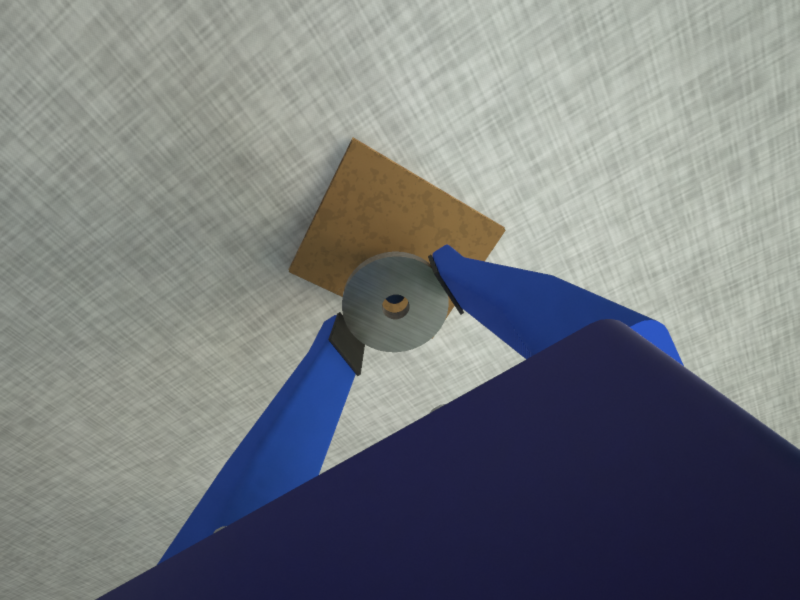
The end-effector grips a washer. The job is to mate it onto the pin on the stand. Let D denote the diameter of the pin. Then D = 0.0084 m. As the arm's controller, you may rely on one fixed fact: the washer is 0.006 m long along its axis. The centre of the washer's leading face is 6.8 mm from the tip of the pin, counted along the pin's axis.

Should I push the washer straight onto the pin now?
Yes. It's lined up and straight, so guide it straight on.
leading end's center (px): (394, 300)
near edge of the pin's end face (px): (393, 285)
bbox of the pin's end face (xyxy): [384, 285, 405, 303]
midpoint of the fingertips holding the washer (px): (395, 301)
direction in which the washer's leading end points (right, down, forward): [-0.08, -0.42, 0.91]
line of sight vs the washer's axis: 26°
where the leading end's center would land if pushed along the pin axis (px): (393, 293)
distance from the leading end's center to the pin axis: 0.7 mm
